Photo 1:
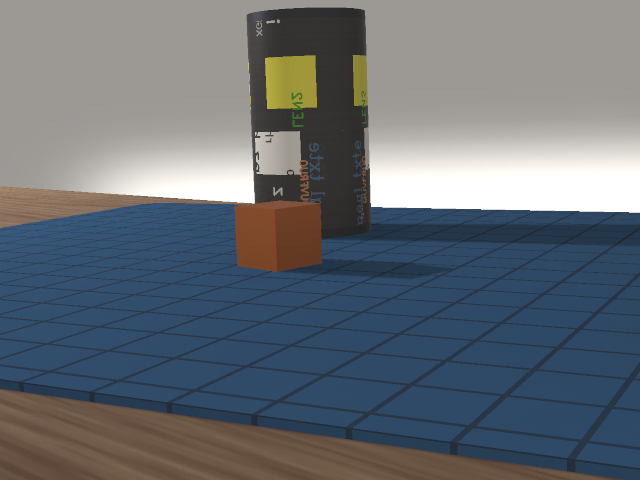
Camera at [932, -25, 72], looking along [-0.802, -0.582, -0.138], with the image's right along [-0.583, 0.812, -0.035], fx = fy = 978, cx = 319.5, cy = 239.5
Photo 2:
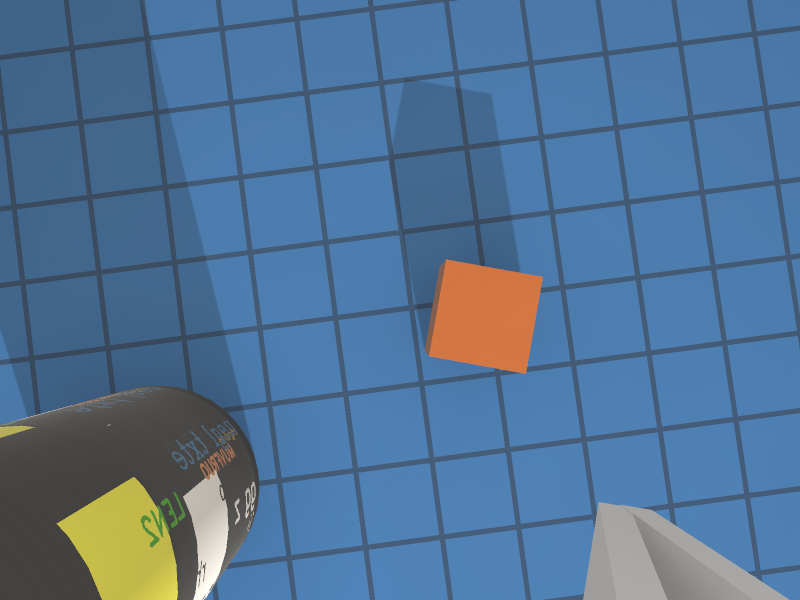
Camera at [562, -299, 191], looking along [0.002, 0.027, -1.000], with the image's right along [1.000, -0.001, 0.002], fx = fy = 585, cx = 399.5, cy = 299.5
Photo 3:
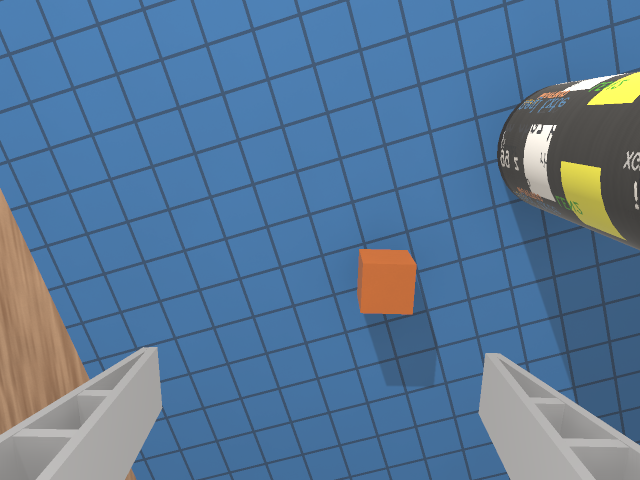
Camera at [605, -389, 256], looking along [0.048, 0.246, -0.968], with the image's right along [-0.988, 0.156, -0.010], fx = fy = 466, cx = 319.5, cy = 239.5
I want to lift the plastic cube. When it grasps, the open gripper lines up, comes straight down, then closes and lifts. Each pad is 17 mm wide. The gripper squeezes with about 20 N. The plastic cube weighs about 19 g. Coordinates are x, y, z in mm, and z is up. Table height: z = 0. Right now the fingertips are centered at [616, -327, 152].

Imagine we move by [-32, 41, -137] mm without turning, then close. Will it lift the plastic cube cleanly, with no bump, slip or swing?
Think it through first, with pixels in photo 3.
Open fingertips: [318, 303] and [463, 305]
Their height above the table: 16 mm
Way in: clear.
The fingers overlap it by 12 mm from their tips.
Width at the pads: 27 mm
Once gripped, the pads press on it head-on.
Weight: about 19 g
Center of mass: [384, 280], 11 mm horizontally from the middle of where it's gripped
The pads can hold that.
Answer: Yes.

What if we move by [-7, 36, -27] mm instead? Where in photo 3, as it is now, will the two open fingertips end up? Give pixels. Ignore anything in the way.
[237, 428] and [484, 433]

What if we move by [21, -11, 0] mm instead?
[67, 349] and [394, 355]
